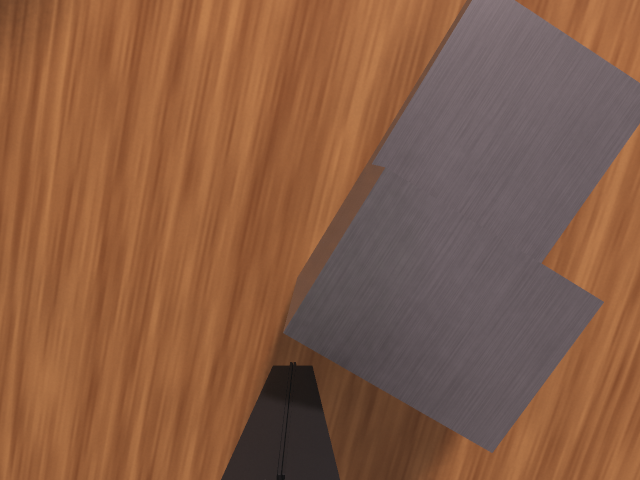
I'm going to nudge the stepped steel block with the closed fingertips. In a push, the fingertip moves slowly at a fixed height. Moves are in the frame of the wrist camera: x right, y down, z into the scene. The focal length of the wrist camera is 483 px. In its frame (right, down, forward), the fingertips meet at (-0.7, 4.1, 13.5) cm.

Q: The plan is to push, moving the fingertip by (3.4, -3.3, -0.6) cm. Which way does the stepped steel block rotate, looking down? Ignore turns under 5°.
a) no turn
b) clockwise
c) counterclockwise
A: a
